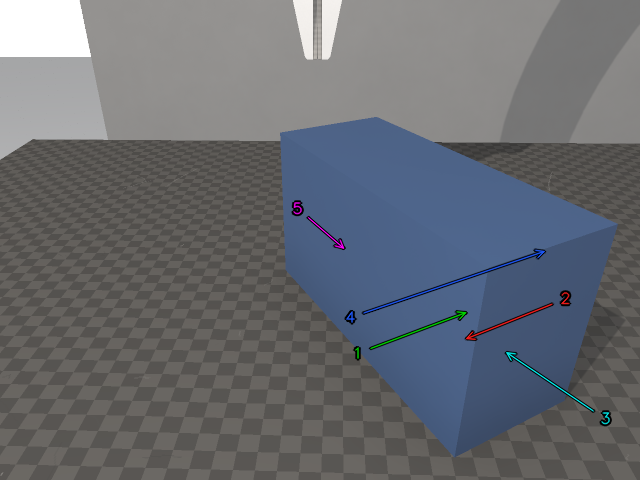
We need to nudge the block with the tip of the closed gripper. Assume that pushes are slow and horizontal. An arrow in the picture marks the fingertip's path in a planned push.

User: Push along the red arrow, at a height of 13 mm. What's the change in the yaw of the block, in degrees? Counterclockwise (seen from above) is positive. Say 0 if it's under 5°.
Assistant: -25
